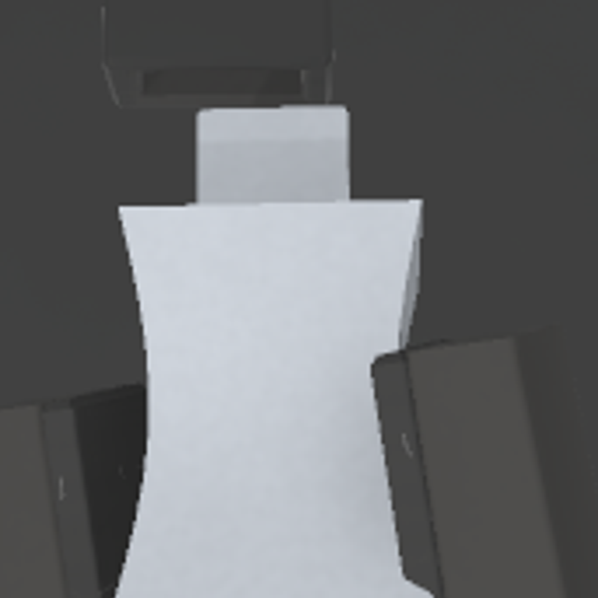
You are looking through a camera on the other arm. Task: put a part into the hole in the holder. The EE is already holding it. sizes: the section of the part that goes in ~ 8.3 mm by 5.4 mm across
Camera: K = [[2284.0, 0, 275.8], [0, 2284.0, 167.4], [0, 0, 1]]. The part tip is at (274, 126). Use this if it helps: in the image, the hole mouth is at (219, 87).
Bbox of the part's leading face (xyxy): [201, 106, 344, 146]
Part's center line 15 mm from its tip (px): (276, 381)
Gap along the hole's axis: 3 mm
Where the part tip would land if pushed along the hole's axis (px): (274, 77)
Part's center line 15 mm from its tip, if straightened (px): (275, 392)

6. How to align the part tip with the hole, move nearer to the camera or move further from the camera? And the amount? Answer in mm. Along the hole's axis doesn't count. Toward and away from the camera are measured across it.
2 mm further

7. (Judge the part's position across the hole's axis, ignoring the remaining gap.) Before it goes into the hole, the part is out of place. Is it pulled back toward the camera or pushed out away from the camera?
Pulled back

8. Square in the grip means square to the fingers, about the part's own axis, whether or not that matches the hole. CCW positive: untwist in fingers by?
+21°

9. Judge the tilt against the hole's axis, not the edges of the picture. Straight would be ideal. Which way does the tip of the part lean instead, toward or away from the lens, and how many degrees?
Away from the lens, 10°

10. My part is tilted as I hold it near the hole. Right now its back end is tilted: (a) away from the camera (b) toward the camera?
b

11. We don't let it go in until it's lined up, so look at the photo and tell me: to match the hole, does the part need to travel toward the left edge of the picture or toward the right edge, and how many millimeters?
Toward the left edge, 3 mm

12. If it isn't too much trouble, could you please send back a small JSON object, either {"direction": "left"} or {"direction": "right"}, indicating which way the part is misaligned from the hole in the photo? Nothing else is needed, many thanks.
{"direction": "right"}
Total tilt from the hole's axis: 10°
